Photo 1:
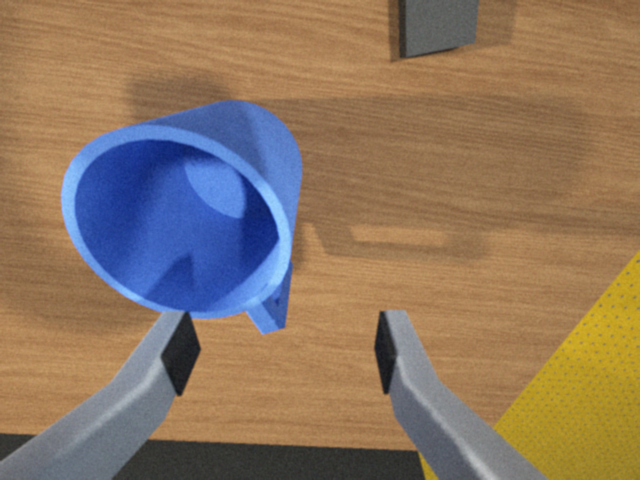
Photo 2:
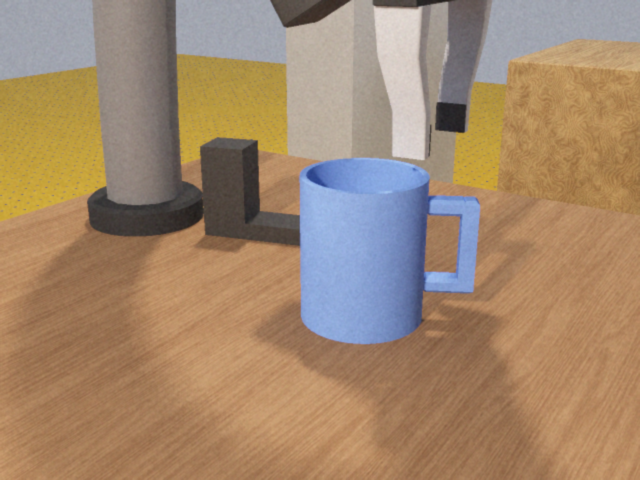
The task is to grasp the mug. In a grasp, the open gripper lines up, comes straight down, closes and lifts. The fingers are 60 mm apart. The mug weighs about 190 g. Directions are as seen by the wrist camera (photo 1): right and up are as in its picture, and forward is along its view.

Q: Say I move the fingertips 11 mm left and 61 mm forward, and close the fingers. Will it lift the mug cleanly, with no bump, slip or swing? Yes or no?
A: Yes
